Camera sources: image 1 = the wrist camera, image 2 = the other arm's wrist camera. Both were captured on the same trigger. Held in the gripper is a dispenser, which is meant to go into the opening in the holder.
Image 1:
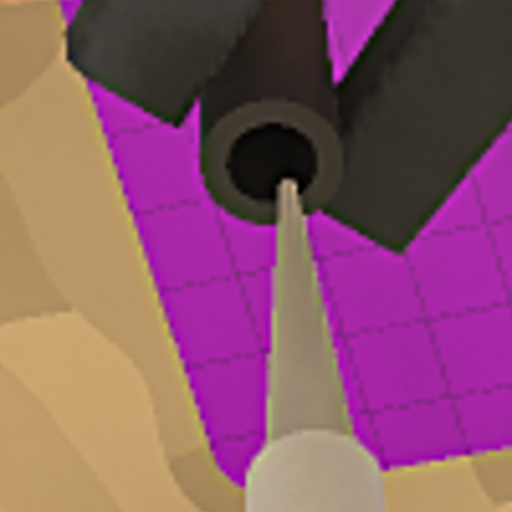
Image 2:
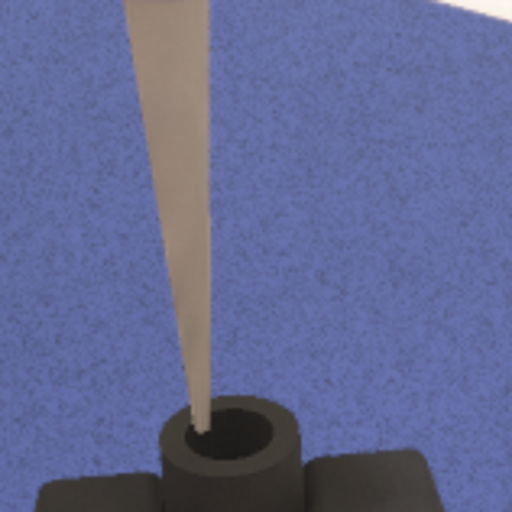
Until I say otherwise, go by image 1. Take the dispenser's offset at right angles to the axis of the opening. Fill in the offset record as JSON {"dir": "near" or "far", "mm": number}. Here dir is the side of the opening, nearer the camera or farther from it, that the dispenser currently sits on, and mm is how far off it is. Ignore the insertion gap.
{"dir": "far", "mm": 1.9}
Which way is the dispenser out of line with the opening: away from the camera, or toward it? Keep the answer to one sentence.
It is out of line away from the camera.
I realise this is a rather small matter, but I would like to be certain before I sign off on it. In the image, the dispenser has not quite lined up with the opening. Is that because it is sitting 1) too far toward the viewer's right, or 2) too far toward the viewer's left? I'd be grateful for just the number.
1
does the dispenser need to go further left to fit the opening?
yes
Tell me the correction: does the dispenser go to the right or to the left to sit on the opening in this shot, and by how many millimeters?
To the left, 1.0 millimeters
